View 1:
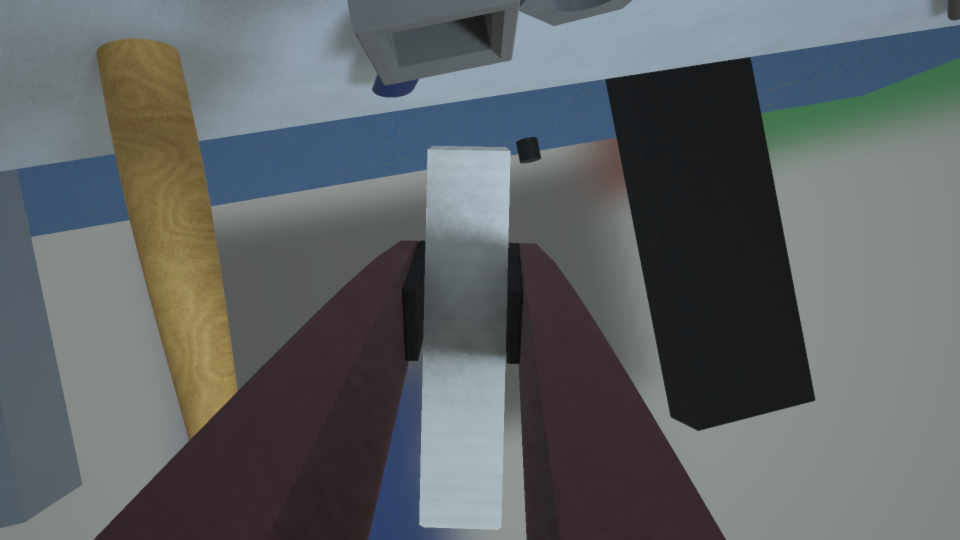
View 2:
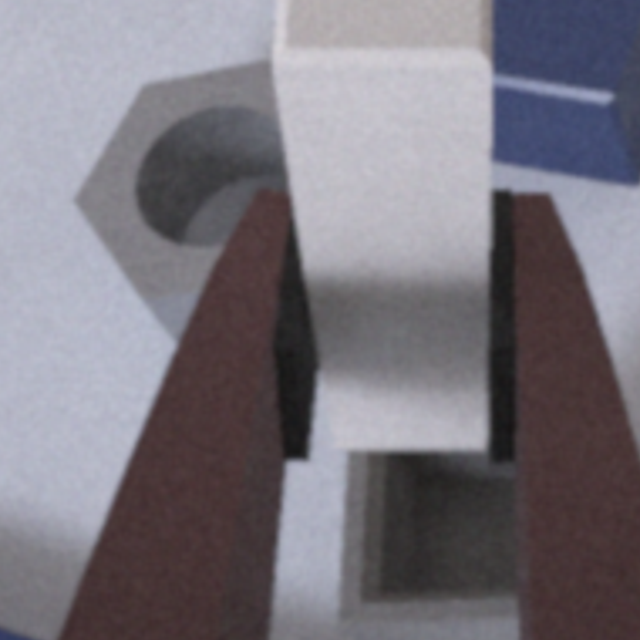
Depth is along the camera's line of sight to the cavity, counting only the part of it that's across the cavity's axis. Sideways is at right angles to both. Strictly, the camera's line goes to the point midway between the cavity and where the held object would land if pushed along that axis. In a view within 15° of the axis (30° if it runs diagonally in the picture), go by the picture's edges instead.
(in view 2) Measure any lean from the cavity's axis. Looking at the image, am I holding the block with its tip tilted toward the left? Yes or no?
Yes
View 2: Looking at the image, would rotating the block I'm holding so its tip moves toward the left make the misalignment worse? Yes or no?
Yes
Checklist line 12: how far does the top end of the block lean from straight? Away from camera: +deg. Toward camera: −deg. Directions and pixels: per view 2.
-6°
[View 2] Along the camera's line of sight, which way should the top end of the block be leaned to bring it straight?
Away from the camera
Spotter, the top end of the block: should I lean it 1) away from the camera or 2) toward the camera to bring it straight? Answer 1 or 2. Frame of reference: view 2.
1
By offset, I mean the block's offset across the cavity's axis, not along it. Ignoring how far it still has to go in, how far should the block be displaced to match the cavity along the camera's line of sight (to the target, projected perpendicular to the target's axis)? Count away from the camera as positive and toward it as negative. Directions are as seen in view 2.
-6.2 mm
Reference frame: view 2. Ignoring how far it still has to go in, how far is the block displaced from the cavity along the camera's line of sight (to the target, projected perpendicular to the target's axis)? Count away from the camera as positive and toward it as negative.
+6.2 mm
